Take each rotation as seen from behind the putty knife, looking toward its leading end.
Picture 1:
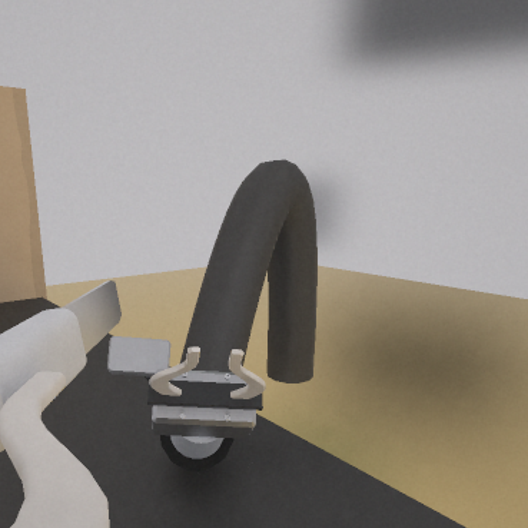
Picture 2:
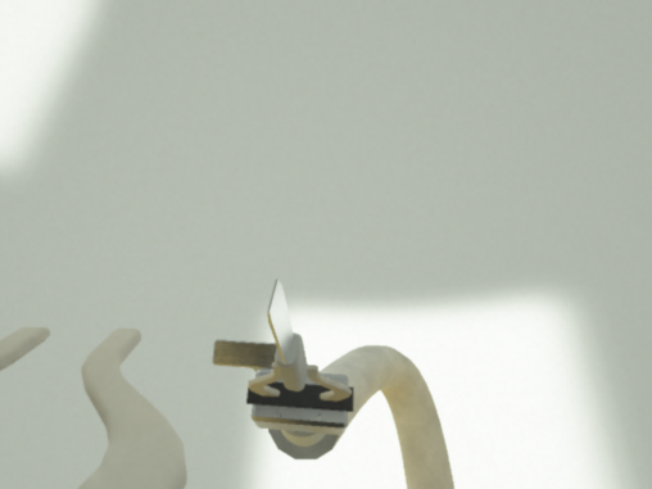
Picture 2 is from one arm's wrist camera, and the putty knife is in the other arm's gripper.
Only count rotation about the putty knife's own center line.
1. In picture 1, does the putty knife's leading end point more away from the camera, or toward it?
Away
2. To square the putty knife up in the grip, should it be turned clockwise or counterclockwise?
Clockwise
